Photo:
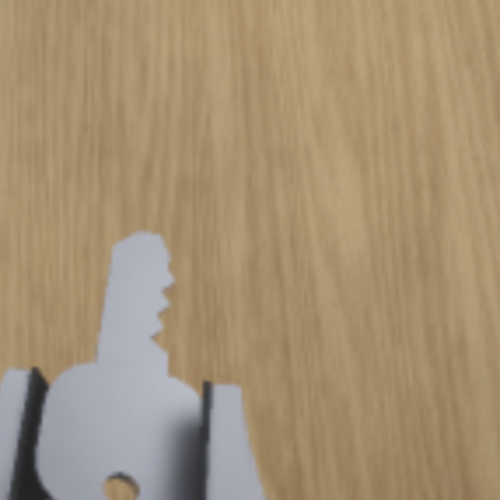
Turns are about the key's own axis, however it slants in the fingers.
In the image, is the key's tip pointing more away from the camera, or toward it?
away
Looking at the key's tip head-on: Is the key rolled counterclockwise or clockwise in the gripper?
counterclockwise
